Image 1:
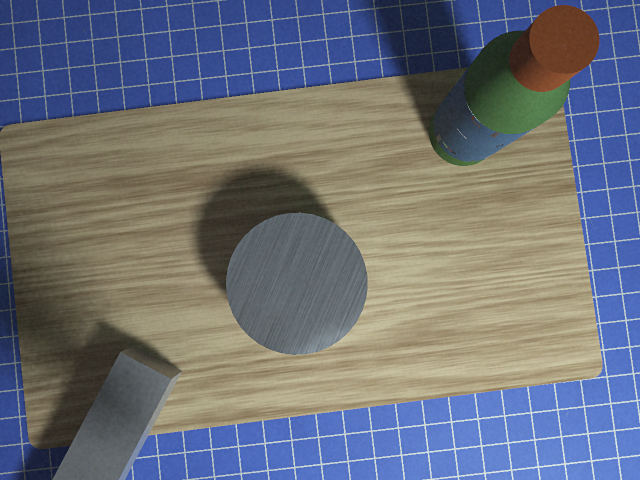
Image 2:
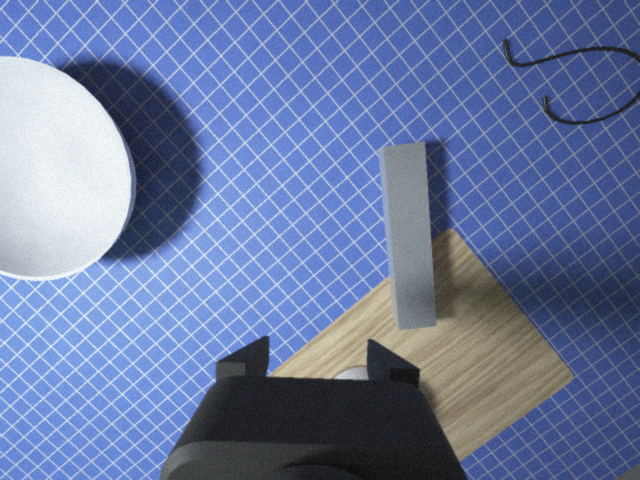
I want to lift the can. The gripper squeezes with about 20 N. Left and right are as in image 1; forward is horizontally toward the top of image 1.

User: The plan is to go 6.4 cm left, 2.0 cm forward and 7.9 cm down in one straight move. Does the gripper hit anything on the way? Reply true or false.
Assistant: false
